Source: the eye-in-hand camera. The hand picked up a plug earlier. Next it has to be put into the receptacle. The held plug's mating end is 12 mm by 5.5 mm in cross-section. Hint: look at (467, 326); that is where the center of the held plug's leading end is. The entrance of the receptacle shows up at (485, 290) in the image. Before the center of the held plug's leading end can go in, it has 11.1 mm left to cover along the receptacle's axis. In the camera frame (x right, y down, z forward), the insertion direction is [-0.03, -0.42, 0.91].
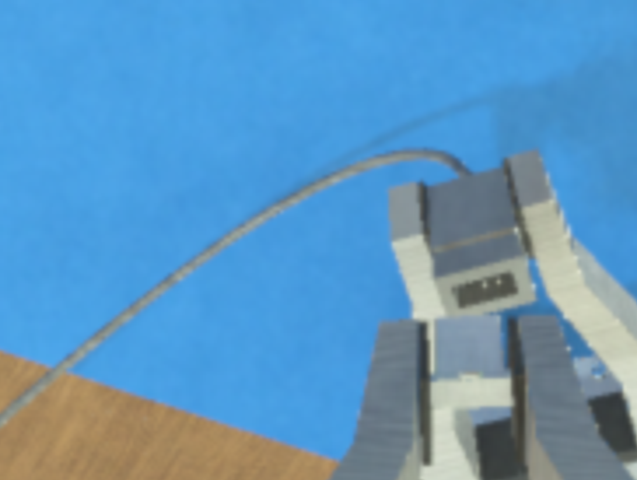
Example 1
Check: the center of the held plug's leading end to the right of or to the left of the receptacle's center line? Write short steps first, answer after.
Leading end at (467, 326), receptacle at (485, 290)
Gap along the axis ≈ 11.1 mm
Pushed straight in, it lands at (463, 286)
Its miss has a component of 21.4 px left
Scale that way ≈ 5.08 px/mm
Offset = 21.4 / 5.08 = 4.2 mm
So: Left
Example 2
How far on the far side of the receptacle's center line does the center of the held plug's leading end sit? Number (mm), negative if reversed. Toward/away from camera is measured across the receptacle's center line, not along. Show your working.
Leading end at (467, 326), receptacle at (485, 290)
Gap along the axis ≈ 11.1 mm
Pushed straight in, it lands at (463, 286)
Its miss has a component of 6.6 px to the near side
Scale that way ≈ 4.0 px/mm
Offset = 6.6 / 4.0 = 1.6 mm
So: -1.6
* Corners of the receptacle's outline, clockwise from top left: (450, 286), (512, 270), (519, 294), (458, 309)
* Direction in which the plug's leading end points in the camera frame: [0.01, -0.36, 0.93]
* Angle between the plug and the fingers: 5 deg
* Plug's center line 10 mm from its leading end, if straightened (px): (471, 368)
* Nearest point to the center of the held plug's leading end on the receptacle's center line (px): (490, 331)
